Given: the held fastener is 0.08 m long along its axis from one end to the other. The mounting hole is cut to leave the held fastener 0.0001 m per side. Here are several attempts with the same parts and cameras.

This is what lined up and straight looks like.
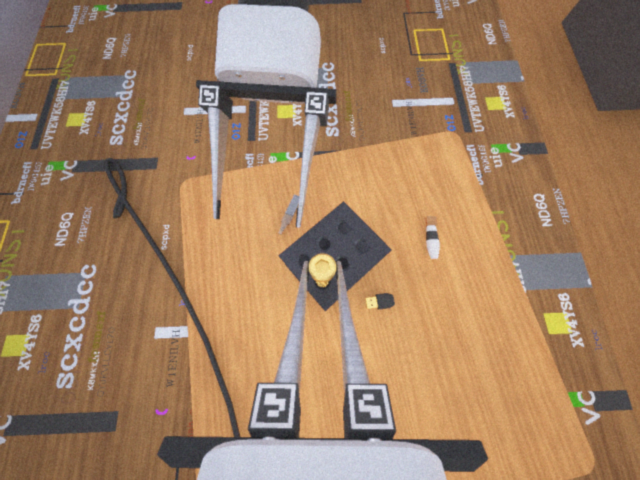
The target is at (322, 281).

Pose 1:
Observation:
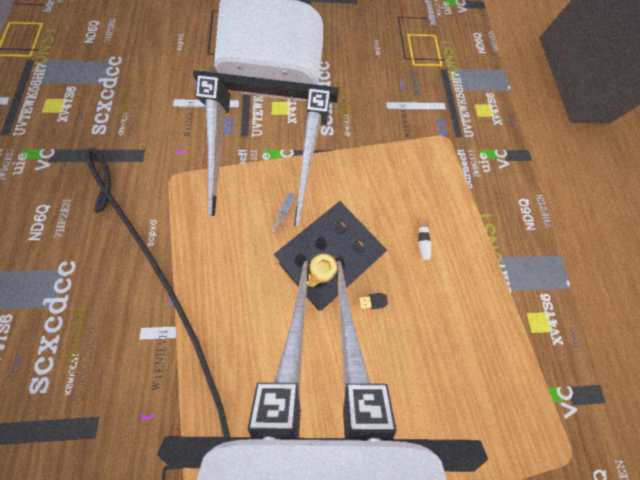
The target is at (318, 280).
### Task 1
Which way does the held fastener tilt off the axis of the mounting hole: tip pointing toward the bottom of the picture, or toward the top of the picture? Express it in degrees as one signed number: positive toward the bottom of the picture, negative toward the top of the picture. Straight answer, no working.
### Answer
-0.1
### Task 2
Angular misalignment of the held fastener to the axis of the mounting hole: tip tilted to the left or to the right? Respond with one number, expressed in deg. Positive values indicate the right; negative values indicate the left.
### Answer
-4.5
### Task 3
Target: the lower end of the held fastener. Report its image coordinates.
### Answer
(311, 280)
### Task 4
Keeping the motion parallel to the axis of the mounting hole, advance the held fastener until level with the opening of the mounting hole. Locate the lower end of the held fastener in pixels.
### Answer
(311, 280)
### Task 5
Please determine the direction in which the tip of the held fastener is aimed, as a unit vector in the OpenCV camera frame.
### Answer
[-0.14, 0.27, 0.95]

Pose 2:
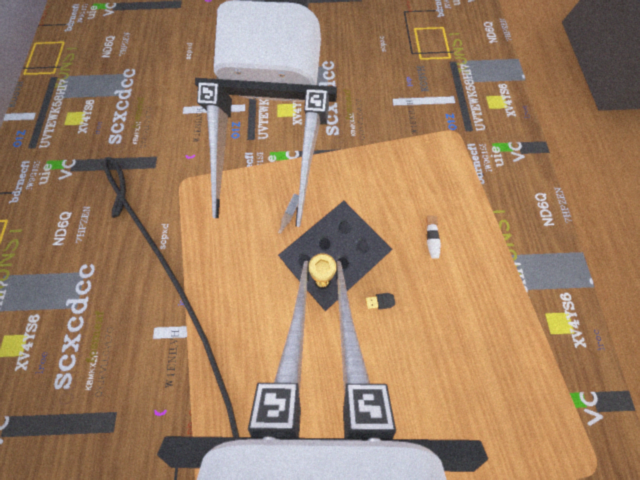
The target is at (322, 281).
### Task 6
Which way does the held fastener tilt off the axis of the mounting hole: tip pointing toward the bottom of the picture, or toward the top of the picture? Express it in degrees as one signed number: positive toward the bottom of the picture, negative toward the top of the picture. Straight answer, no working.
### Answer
0.0
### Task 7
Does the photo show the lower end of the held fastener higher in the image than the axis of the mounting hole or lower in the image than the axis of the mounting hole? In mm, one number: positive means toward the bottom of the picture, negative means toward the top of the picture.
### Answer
0
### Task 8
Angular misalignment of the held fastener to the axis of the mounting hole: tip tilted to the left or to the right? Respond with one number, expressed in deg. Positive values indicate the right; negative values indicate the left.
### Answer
0.0
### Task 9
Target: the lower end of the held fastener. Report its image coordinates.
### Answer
(322, 281)
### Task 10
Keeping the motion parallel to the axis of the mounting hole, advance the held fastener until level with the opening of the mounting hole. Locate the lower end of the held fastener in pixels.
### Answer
(322, 281)
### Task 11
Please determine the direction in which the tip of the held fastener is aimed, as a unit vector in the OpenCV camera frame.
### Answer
[0.01, 0.28, 0.96]

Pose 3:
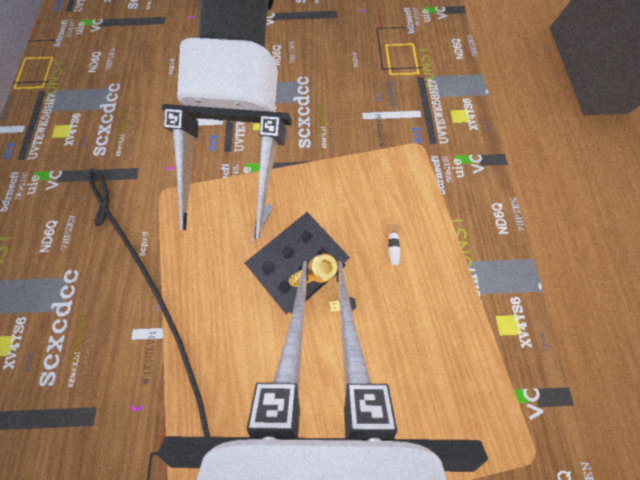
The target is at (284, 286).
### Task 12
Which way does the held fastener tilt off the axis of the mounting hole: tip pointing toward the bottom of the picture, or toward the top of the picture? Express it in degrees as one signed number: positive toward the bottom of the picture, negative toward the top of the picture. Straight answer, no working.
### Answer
0.4
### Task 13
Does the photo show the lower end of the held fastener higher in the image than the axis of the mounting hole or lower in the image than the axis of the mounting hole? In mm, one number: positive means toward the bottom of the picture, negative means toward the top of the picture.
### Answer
-3
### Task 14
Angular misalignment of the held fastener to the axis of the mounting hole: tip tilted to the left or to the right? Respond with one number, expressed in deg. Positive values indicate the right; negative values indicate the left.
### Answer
-20.8
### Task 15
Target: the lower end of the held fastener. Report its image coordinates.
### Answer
(294, 280)
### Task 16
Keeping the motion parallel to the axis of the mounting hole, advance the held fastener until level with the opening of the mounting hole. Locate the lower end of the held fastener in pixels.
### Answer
(297, 284)
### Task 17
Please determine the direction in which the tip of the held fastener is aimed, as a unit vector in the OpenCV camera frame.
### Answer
[-0.35, 0.26, 0.90]

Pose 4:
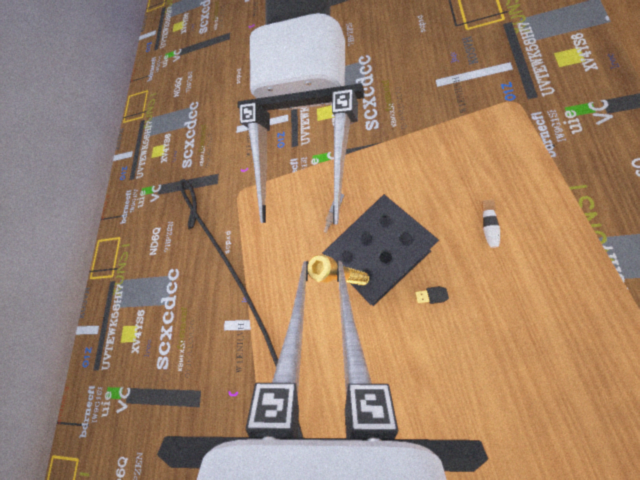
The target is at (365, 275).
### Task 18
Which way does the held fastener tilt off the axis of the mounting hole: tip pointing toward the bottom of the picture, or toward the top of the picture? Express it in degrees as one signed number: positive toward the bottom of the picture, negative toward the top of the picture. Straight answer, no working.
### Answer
-0.5
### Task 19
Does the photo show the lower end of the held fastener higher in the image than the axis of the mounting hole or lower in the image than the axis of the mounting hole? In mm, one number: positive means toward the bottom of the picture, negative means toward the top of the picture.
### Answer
4
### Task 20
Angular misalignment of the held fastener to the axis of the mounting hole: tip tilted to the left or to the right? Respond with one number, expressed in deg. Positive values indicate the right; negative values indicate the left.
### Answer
17.0
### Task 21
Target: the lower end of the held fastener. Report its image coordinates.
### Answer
(363, 278)
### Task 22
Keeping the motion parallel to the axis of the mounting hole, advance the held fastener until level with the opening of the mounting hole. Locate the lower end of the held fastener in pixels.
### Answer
(364, 280)
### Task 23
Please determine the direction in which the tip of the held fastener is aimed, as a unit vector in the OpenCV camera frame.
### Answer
[0.52, 0.22, 0.82]

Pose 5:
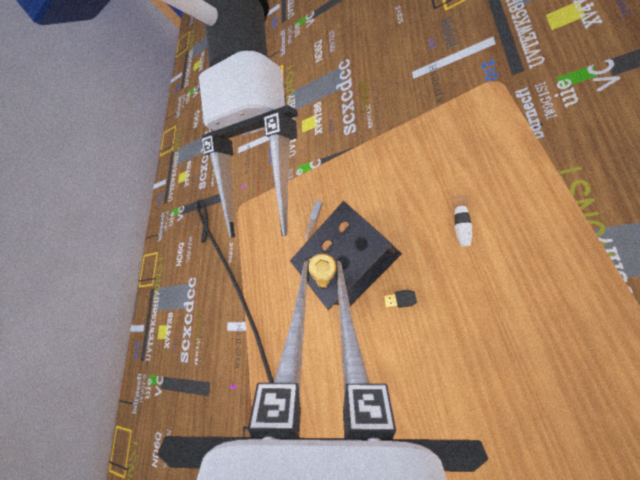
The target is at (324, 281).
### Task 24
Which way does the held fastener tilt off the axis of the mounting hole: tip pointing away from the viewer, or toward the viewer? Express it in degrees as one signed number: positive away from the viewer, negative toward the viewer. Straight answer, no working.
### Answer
26.7
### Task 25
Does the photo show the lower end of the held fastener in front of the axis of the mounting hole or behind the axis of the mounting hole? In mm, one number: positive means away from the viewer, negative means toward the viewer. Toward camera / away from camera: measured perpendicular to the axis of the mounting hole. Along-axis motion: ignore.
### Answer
-5
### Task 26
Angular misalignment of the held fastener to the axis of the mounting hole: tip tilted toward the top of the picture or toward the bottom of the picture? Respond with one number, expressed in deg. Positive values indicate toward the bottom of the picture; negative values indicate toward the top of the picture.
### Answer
6.7
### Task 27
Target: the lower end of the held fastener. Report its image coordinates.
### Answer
(322, 281)
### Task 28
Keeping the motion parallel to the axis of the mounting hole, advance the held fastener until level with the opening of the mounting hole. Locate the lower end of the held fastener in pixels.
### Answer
(328, 282)
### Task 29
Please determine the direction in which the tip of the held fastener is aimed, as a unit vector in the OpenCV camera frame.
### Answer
[0.01, 0.28, 0.96]

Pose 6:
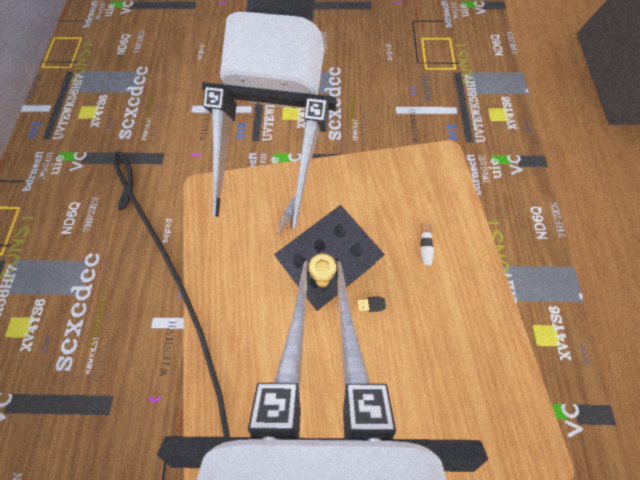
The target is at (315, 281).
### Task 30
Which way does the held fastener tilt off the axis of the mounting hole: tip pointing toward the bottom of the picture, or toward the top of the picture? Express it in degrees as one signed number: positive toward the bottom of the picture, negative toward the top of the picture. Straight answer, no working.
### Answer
0.0
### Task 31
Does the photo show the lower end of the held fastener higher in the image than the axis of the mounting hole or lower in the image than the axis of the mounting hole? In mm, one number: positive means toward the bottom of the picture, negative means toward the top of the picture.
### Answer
1
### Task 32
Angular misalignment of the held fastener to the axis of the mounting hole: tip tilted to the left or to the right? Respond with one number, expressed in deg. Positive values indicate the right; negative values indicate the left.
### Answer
0.0
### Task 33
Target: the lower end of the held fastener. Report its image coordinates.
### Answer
(322, 281)
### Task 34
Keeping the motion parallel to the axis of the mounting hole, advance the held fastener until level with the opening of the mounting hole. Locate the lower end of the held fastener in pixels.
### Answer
(322, 282)
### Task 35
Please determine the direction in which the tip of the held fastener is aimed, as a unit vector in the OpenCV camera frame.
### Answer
[0.01, 0.28, 0.96]

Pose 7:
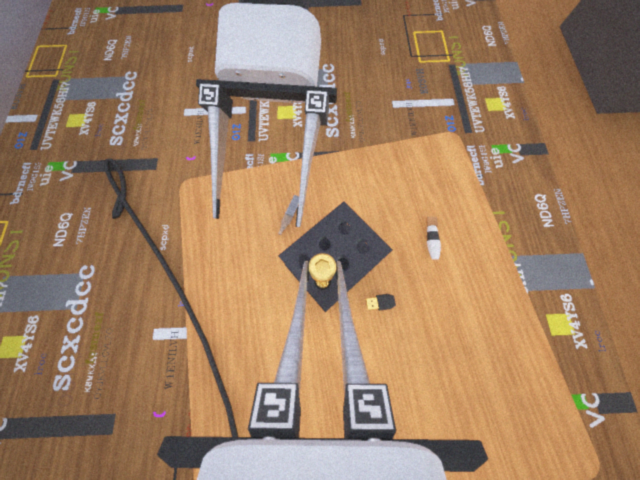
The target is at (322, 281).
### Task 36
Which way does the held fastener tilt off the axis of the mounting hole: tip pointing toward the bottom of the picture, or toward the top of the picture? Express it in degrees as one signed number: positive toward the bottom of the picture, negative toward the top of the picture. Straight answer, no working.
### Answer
-0.1
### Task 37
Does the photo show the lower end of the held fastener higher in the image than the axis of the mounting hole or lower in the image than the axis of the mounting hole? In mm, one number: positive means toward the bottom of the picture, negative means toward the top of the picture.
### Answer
0
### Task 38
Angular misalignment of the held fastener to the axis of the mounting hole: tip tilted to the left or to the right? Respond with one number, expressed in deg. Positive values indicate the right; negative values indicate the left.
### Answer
0.2
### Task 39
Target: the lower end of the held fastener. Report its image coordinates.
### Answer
(322, 281)
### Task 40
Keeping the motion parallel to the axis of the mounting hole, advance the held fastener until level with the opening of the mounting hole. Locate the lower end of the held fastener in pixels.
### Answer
(322, 281)
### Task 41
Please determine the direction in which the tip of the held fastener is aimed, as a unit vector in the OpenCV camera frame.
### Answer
[0.01, 0.28, 0.96]
